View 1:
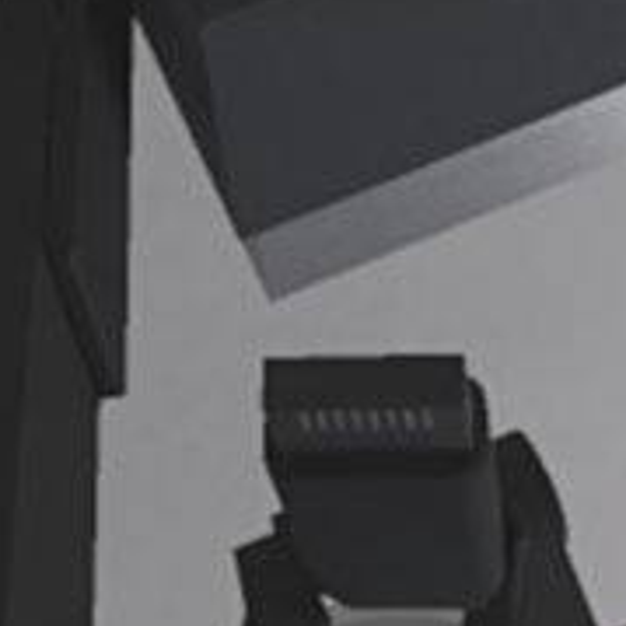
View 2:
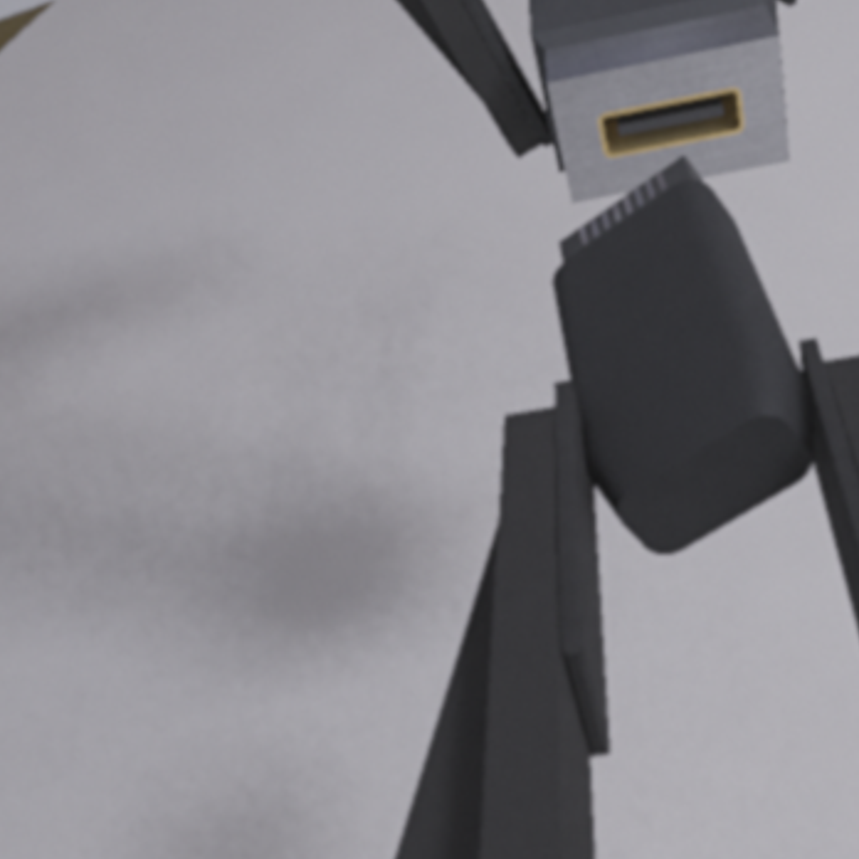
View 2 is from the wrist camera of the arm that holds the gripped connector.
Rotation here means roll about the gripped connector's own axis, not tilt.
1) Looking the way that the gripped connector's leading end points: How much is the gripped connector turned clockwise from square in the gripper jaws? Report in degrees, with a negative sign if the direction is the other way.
-25
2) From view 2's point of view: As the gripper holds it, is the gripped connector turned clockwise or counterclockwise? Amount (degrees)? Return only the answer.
Counterclockwise, 25 degrees
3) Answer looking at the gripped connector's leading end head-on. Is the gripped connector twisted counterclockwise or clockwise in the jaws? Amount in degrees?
Clockwise, 25 degrees
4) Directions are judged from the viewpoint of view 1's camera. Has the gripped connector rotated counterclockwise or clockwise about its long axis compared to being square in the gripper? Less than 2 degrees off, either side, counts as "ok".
Clockwise
